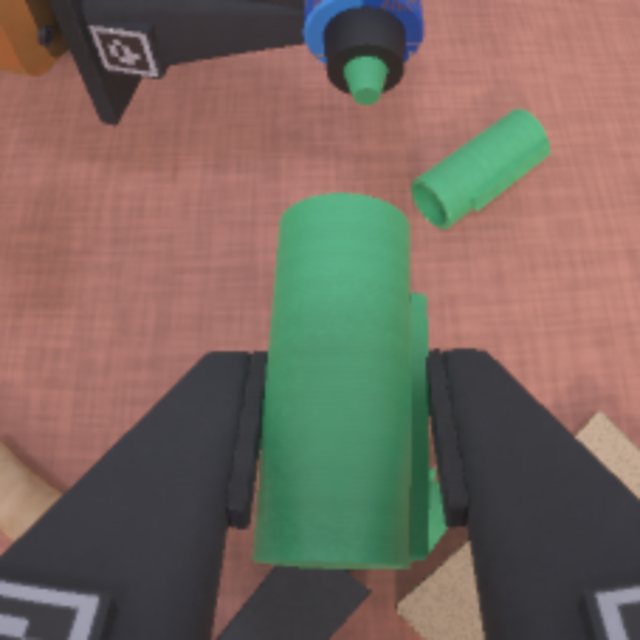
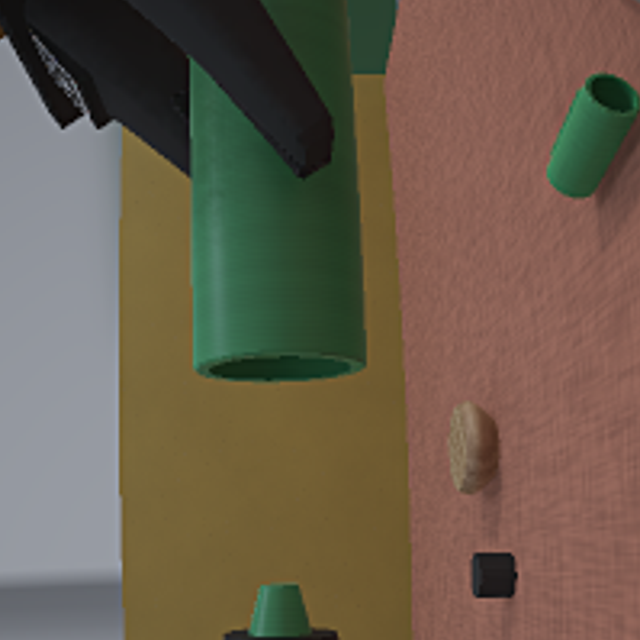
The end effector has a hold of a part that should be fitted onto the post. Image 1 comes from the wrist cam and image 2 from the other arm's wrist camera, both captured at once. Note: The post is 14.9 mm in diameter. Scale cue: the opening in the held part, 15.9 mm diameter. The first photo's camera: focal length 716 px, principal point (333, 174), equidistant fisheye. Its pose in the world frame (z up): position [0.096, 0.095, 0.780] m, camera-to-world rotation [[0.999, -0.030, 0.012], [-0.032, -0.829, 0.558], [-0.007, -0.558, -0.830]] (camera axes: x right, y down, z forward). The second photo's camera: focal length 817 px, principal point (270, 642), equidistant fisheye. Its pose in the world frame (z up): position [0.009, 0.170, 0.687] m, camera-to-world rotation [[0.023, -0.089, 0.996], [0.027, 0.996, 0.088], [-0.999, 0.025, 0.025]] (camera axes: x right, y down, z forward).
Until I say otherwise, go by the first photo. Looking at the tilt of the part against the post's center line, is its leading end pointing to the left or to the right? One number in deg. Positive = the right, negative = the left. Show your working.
Leading end at (344, 226)
30 mm back along its center line: (336, 427)
If it were straight, that would be at (346, 428)
The difference has a component of 9.1 px to the left
At about 7.72 px/mm, that's 9.1 / 7.72 = 1.2 mm
Its rear end leans asin(1.2 / 30) = 2° that way, so its leading end points to the right
=> 2

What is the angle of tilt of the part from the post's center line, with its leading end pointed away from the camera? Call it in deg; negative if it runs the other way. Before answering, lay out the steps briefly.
Leading end at (344, 226)
30 mm back along its center line: (336, 427)
If it were straight, that would be at (346, 428)
The difference has a component of 0.4 px nearer to the camera
At about 1.76 px/mm, that's 0.4 / 1.76 = 0.2 mm
Its rear end leans asin(0.2 / 30) = 0° that way
=> 0

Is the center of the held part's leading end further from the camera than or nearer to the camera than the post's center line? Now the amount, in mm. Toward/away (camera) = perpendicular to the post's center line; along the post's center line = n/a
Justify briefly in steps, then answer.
The first photo: leading end at (344, 226), post at (366, 96)
The second photo: leading end at (280, 369), post at (279, 584)
Let g be the gap along the axis, d the offset away from the first photo's camera, and s the offset to the right in the first photo
s ≈ -3.8 mm
In the first photo it looks 18.9 mm out along the axis: 0.77 g + 0.64 d + 0.01 s = 18.9
In the second photo it looks 0.6 mm across the axis (right is positive): 1.0 d - 0.02 s = 0.6
Solving: g = 24.2 mm, d = 0.5 mm
=> 0.5 mm further

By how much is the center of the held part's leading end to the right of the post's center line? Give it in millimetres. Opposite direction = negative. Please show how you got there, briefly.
Leading end at (344, 226), post at (366, 96)
Gap along the axis ≈ 24.2 mm
Pushed straight on, it lands at (343, 99)
Its miss has a component of 23.1 px to the left
Scale that way ≈ 6.02 px/mm
Offset = 23.1 / 6.02 = 3.8 mm
=> -3.8
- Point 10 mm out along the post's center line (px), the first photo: (368, 145)
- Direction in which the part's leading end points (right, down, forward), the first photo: [0.04, -0.83, 0.56]
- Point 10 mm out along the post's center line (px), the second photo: (278, 497)
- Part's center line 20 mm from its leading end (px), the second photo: (275, 202)
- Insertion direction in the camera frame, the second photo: [0.02, 0.99, 0.12]
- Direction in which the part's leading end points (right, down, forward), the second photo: [0.03, 0.99, 0.16]
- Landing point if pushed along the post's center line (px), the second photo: (284, 586)

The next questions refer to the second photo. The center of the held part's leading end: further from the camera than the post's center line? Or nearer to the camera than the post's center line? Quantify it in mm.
3.8 mm nearer
